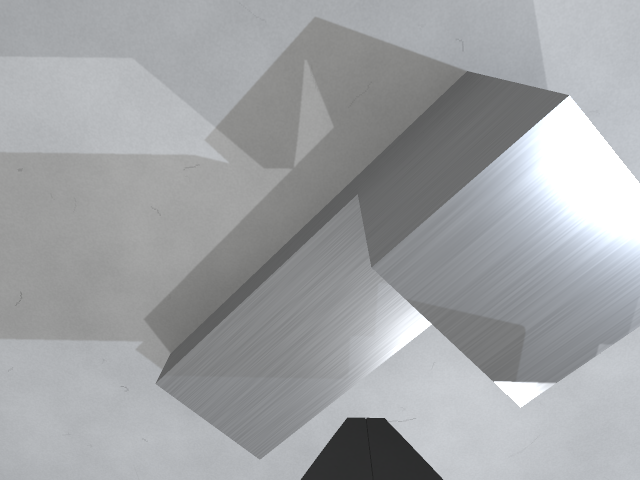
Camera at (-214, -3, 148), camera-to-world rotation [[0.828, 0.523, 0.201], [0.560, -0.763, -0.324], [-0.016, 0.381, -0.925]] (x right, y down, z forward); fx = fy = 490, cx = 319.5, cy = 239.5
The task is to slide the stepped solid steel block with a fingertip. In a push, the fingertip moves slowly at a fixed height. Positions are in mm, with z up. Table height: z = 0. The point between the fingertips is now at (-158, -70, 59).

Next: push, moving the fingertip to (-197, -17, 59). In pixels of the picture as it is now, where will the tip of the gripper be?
(361, 157)

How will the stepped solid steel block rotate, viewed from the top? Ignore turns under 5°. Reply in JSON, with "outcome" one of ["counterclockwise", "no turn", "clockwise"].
{"outcome": "clockwise"}
